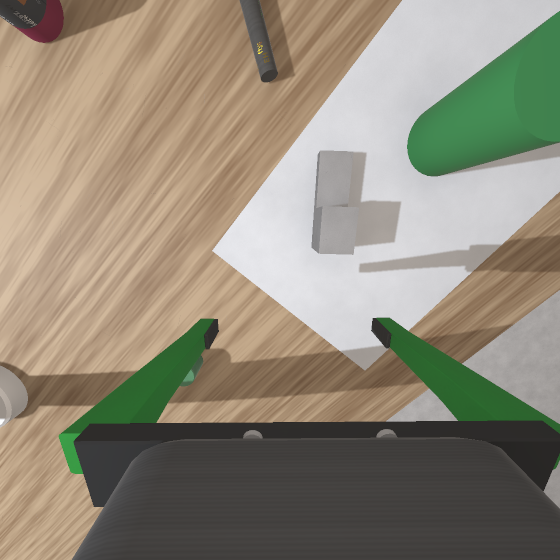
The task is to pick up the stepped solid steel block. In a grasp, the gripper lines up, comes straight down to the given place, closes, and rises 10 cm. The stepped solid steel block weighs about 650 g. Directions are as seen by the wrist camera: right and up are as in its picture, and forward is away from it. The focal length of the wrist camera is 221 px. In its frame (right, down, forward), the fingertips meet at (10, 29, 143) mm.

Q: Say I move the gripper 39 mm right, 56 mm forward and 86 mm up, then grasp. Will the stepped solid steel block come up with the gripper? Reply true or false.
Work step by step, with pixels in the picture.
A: Open fingertips: (279, 216) and (389, 216)
Their height above the table: 38 mm
Way in: clear.
The fingers overlap it by 9 mm from their tips.
Width at the pads: 31 mm
Once gripped, the pads press on it head-on.
Weight: about 650 g
Center of mass: (332, 216), 1 mm horizontally from the middle of where it's gripped
The pads can hold that.
Answer: true

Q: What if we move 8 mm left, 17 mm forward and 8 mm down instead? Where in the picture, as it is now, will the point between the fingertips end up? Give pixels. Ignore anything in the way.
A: (283, 330)

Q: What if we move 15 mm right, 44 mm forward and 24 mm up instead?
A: (308, 286)

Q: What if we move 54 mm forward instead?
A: (291, 312)

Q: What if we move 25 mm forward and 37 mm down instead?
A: (293, 367)
